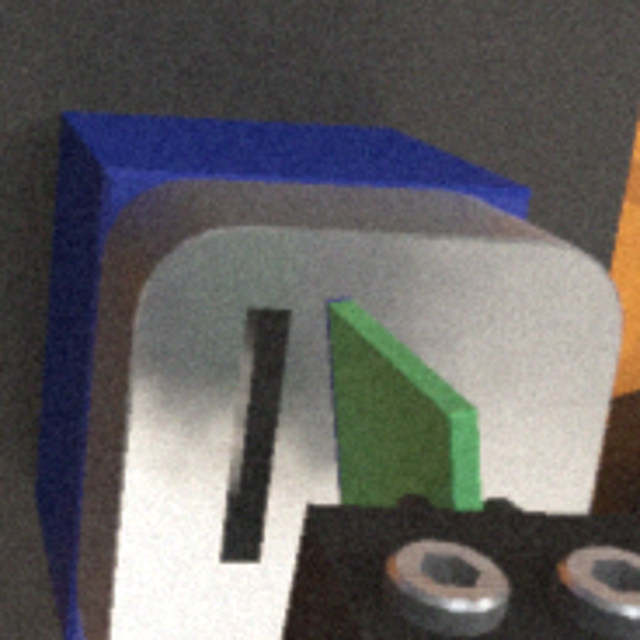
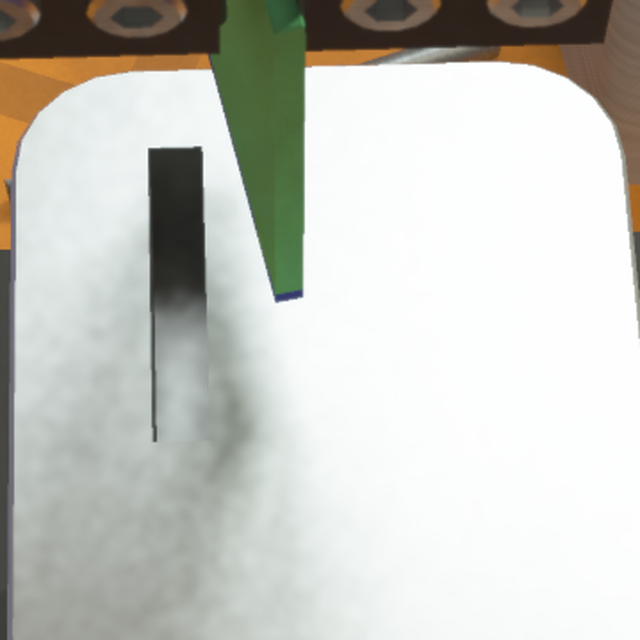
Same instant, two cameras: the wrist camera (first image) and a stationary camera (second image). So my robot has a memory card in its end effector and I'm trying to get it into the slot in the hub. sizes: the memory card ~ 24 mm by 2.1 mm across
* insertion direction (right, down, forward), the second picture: [0.00, 0.49, 0.87]
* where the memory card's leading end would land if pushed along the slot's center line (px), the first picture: (319, 395)
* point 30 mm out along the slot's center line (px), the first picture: (336, 568)
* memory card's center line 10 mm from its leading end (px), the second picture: (251, 85)
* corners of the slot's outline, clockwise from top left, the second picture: (147, 147), (202, 146), (210, 440), (152, 442)
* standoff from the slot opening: 9.1 mm
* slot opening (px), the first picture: (254, 439)
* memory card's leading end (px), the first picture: (345, 426)
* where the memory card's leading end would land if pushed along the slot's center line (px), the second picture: (253, 235)
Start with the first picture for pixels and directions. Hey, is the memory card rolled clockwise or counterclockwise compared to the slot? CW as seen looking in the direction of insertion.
counterclockwise
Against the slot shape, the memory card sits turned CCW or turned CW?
CCW
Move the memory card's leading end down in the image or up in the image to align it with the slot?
down
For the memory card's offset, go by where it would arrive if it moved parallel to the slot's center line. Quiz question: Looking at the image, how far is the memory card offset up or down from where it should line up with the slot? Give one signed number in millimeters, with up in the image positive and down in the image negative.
+4.4 mm
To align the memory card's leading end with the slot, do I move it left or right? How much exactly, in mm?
6.0 mm left
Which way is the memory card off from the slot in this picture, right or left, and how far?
Right, 6.0 mm
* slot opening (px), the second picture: (178, 290)
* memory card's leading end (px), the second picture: (252, 167)
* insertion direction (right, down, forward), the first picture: [-0.03, -0.31, 0.95]
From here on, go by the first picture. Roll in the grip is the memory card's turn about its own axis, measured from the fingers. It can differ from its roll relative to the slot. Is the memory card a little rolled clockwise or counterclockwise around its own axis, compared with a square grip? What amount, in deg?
11° counterclockwise
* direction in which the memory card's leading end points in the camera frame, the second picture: [0.00, 0.49, 0.87]
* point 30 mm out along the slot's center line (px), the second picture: (165, 48)
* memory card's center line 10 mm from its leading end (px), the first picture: (377, 465)
